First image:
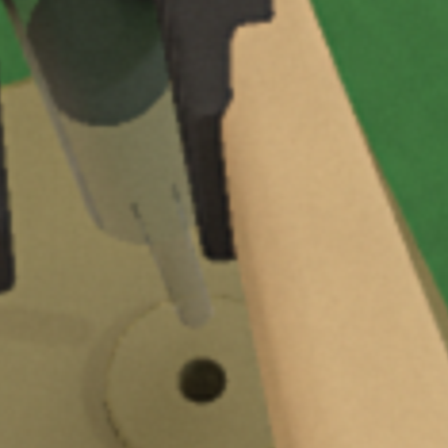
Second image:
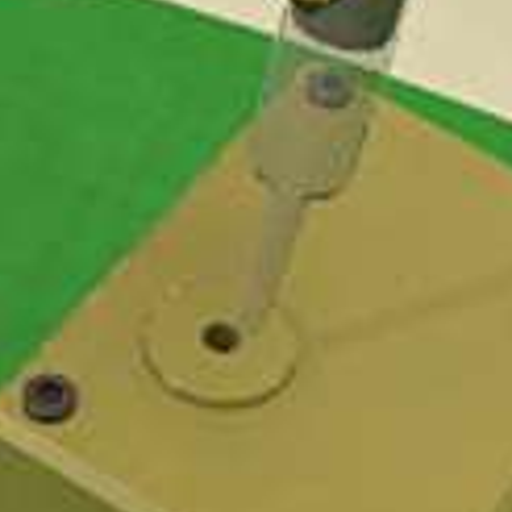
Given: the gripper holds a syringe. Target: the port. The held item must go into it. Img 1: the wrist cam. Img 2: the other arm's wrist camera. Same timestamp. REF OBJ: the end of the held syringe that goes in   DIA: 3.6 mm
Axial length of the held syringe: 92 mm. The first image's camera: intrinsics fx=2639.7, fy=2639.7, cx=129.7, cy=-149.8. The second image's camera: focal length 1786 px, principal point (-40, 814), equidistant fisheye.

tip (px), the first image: (195, 312)
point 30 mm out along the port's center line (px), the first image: (187, 210)
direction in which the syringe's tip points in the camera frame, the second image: [-0.07, 0.45, 0.89]
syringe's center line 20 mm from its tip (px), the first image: (155, 201)
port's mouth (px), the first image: (202, 380)
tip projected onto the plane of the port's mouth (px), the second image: (244, 358)
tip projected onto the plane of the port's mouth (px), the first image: (197, 342)
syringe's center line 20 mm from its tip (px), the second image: (293, 185)
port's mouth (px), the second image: (221, 337)
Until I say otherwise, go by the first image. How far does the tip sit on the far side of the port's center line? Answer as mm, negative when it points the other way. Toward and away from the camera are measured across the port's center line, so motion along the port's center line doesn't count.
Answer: +3.5
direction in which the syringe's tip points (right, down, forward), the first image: [0.17, 0.56, 0.81]
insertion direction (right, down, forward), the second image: [0.01, 0.38, 0.93]
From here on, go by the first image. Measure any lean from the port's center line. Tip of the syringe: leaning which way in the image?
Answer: Right
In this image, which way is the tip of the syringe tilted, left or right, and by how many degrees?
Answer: Right, 7 degrees
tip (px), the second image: (250, 325)
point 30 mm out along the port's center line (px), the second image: (256, 143)
